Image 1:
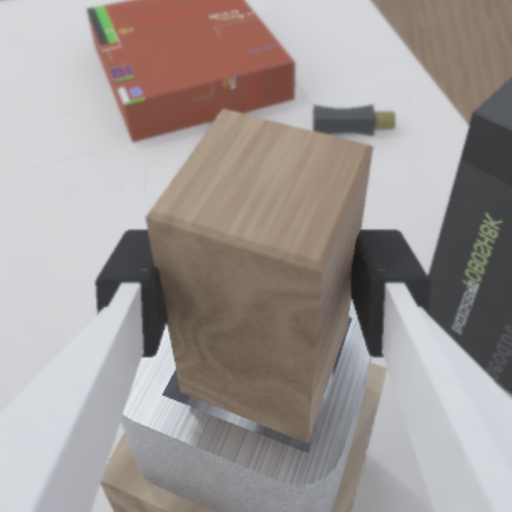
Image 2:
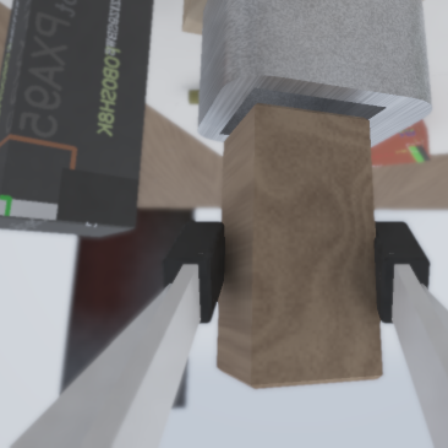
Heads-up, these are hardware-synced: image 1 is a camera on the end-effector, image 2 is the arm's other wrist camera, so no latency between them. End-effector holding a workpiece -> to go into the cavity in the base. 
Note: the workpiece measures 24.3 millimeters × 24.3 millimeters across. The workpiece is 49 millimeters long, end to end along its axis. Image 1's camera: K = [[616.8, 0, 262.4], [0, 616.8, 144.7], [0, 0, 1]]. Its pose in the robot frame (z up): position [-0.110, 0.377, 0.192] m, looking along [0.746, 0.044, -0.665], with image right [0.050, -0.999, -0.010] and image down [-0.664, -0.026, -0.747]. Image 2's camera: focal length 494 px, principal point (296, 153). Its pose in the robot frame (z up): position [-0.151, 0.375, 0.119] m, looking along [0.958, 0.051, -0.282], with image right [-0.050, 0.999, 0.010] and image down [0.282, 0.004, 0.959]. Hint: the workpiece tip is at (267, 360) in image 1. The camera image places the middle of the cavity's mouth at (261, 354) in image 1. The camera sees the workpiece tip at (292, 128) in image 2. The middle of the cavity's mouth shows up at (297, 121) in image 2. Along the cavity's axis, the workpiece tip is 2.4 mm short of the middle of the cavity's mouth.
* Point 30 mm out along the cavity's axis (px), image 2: (298, 259)
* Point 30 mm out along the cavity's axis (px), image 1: (259, 259)

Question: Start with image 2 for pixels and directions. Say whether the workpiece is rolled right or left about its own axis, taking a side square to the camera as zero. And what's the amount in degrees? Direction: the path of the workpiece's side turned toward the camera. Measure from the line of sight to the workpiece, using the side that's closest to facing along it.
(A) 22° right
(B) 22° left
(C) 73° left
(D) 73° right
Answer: A

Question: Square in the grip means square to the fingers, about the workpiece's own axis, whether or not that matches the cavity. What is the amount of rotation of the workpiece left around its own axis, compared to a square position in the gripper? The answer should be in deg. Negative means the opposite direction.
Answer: -22
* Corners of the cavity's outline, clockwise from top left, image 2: (253, 87), (387, 107), (328, 146), (218, 134)
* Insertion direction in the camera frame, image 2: [-0.01, -0.96, 0.28]
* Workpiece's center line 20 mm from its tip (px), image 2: (292, 220)

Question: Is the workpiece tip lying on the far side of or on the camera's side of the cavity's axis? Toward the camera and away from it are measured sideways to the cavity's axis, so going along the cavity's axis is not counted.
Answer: Camera's side

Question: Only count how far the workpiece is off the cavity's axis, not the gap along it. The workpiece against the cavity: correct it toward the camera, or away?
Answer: away
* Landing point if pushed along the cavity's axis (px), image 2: (291, 117)
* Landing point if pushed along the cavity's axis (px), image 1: (267, 366)

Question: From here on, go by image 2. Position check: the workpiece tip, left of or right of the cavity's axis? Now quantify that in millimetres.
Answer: 1.2 mm left

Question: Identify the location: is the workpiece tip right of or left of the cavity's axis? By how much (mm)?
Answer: 1.2 mm left

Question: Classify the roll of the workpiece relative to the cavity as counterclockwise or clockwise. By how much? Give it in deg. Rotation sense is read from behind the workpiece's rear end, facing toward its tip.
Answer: 0°
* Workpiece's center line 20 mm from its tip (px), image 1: (267, 299)
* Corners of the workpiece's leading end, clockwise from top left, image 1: (237, 294), (341, 330), (304, 438), (187, 392)

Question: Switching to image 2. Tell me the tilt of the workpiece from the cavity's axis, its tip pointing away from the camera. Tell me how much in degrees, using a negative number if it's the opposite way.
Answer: 0

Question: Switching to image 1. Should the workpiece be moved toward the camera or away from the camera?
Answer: away from the camera

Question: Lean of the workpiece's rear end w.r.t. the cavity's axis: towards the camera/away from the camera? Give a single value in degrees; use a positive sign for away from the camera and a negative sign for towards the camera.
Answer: 0
